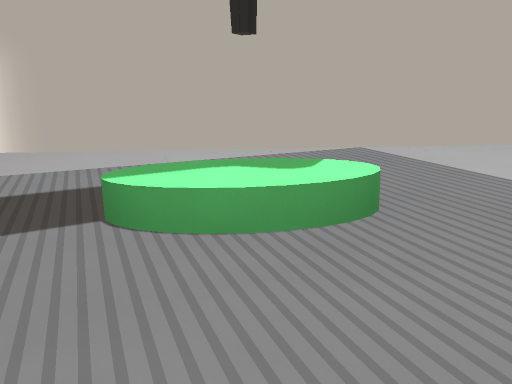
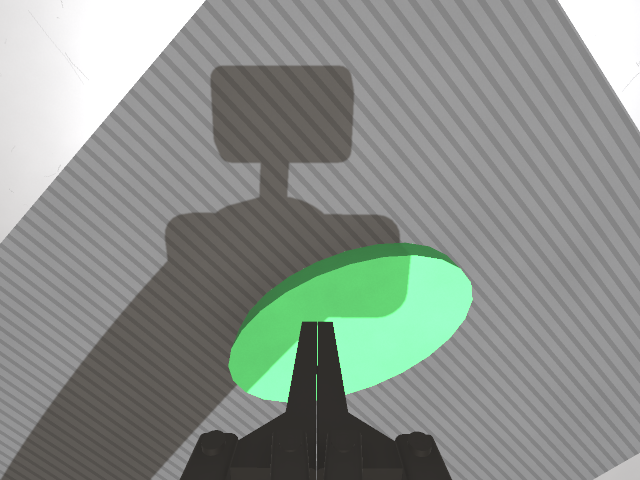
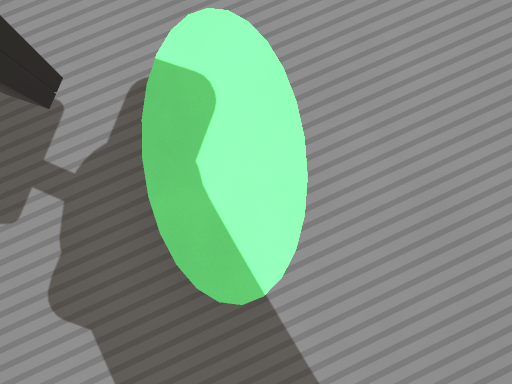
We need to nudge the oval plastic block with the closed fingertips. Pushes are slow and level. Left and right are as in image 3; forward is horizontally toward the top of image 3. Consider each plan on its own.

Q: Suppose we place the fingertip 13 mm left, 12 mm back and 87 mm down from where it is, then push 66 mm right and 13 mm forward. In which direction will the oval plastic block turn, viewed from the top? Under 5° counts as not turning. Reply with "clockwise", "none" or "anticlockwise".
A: none

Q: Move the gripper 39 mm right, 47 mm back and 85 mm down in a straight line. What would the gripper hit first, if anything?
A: The oval plastic block

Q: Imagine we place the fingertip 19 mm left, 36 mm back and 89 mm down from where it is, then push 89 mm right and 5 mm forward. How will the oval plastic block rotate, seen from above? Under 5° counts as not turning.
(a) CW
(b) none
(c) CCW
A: c
